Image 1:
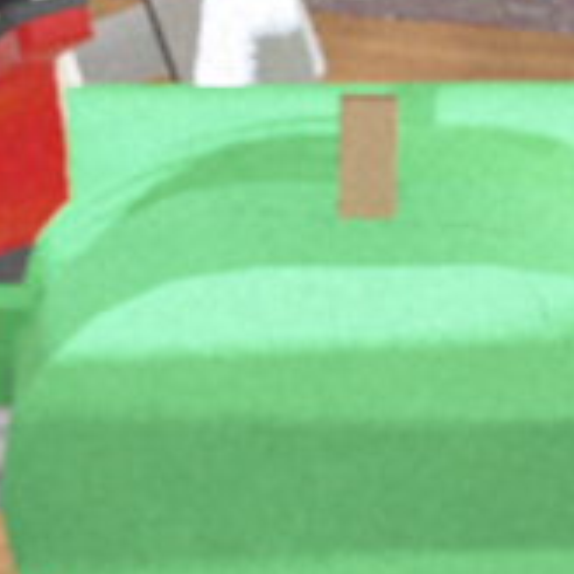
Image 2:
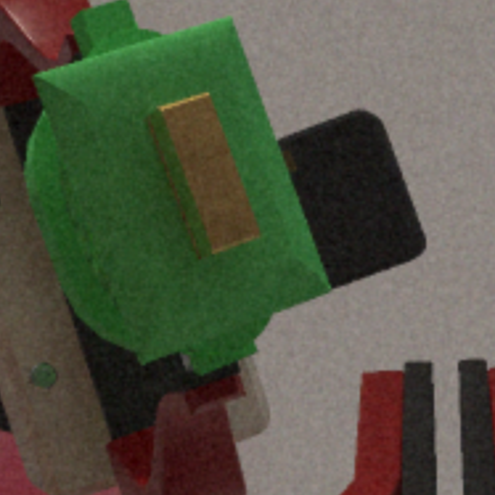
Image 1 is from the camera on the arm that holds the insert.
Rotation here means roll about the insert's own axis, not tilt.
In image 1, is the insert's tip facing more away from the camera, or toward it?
away

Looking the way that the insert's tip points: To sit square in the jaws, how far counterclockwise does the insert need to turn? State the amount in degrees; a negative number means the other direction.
+3
